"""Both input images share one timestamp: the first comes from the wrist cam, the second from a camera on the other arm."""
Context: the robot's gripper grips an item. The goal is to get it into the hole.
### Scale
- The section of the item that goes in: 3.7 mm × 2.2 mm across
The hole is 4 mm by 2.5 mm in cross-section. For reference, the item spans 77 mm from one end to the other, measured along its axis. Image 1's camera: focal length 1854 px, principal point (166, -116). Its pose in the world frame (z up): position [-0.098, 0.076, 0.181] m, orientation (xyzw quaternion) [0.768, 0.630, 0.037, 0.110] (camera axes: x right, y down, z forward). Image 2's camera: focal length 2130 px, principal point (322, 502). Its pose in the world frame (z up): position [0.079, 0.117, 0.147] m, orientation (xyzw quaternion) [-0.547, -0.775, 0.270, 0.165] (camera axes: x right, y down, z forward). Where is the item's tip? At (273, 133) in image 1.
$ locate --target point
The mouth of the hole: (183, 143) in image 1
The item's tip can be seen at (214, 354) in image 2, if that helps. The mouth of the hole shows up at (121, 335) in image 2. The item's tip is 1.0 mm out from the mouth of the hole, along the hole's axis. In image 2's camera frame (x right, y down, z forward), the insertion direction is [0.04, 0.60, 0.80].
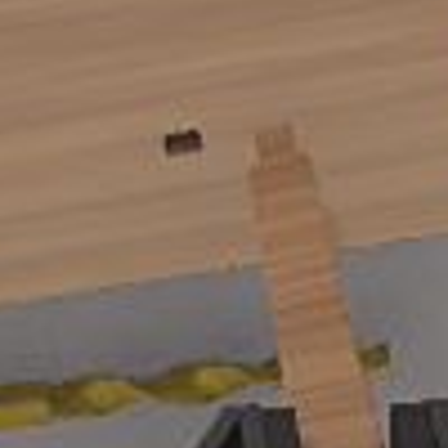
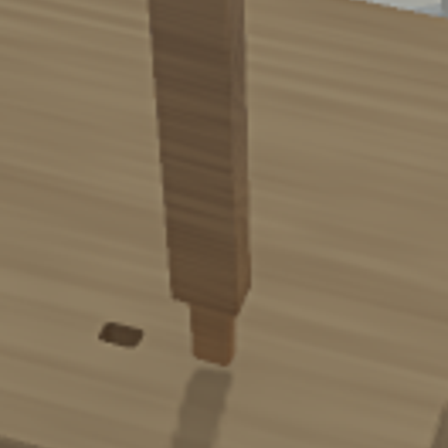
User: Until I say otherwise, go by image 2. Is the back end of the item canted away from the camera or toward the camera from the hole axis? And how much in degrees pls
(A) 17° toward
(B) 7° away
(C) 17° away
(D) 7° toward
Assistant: D

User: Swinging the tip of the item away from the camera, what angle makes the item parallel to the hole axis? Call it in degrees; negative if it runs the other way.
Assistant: -7

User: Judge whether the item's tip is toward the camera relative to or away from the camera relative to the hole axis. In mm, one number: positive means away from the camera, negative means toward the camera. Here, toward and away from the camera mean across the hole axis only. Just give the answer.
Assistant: -5

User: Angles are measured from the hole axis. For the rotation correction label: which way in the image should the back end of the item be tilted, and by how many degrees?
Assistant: Left, 2°

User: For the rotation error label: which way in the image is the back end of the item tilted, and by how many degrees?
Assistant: Right, 2°
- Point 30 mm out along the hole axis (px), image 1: (158, 264)
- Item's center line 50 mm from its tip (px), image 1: (329, 407)
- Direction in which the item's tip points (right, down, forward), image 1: [-0.03, -0.29, 0.96]
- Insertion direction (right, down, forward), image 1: [0.08, -0.22, 0.97]
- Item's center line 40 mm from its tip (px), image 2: (198, 53)
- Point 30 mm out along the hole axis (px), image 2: (78, 88)
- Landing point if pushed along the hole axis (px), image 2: (215, 361)
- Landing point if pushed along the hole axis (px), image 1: (273, 130)
